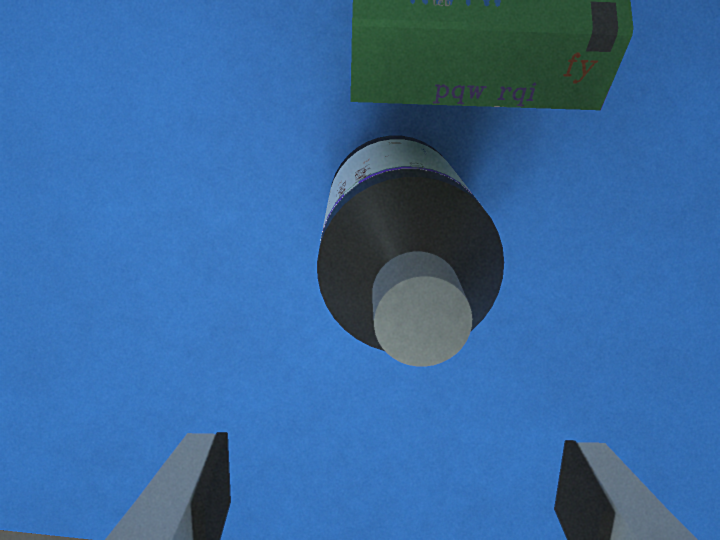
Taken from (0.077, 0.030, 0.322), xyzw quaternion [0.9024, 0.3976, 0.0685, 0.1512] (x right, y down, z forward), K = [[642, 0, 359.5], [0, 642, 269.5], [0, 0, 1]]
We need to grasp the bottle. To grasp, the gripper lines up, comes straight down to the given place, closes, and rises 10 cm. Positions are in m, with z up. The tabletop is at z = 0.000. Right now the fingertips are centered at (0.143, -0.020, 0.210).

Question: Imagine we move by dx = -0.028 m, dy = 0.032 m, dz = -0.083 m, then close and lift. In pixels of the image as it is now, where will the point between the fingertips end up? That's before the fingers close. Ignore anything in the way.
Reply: (399, 187)

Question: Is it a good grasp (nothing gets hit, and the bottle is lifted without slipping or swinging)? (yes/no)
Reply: no

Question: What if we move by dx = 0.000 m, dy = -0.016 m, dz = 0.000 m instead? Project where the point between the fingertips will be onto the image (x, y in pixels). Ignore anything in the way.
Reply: (337, 514)

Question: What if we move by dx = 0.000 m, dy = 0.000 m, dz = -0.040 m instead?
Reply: (386, 377)
